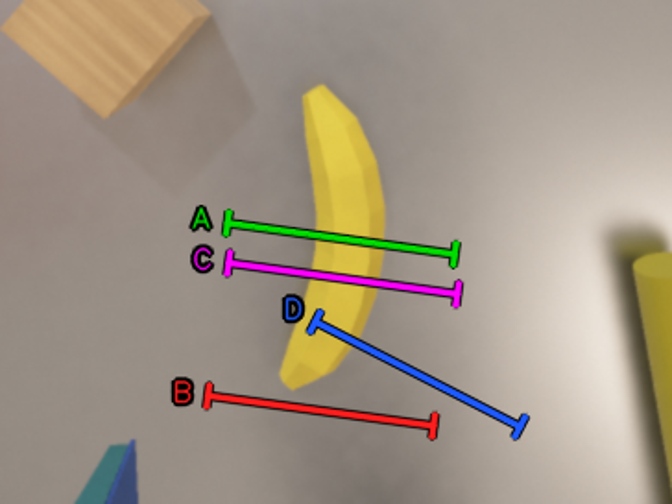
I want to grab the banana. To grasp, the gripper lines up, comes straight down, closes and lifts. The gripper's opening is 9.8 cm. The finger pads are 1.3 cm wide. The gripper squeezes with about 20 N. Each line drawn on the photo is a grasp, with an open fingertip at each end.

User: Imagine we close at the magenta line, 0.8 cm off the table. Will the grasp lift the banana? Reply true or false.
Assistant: true
